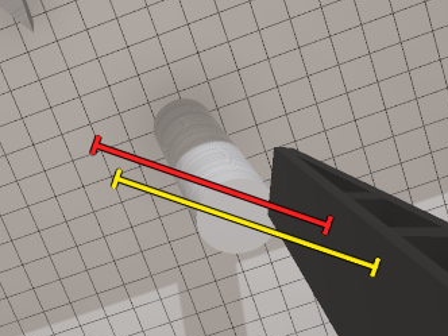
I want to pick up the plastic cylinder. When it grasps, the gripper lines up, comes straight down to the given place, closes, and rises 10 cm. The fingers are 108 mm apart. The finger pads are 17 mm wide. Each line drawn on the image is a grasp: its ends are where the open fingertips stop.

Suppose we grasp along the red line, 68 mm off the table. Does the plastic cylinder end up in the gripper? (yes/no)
yes
